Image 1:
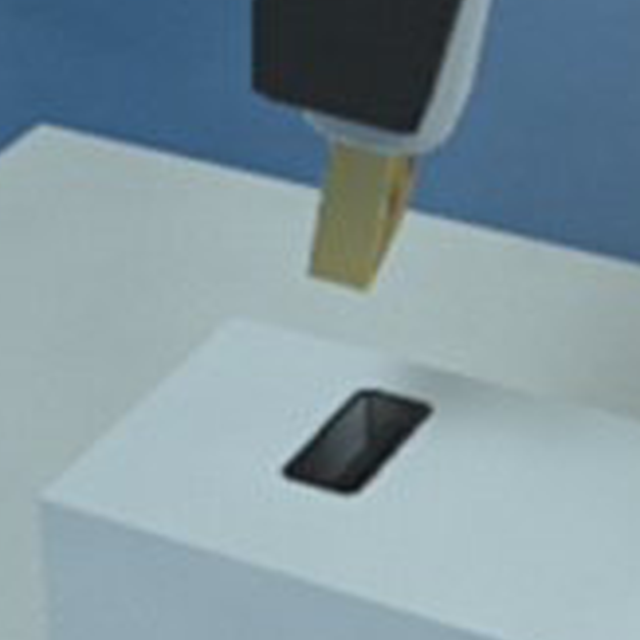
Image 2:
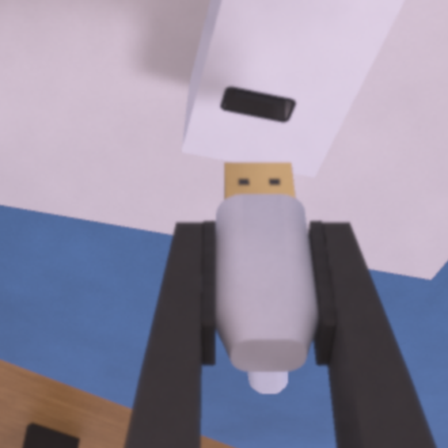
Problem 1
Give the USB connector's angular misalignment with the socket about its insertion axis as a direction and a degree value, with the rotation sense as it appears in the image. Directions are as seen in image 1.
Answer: anticlockwise 13 deg
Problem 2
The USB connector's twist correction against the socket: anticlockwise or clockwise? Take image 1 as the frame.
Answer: The twist correction is clockwise.
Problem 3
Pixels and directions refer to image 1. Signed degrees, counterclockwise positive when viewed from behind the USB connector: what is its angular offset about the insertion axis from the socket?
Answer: +13
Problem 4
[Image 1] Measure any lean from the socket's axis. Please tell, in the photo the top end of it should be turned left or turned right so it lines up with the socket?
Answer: left
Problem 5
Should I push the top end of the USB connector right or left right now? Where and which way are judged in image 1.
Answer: Left
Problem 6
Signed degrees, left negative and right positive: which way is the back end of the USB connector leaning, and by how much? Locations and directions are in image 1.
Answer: +9°
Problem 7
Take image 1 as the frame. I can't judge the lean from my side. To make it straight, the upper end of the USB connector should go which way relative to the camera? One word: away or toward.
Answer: away
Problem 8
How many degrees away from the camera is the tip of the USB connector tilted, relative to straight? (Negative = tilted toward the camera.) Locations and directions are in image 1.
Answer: 5°
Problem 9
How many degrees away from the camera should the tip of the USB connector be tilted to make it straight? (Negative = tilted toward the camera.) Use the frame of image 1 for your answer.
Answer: -5°
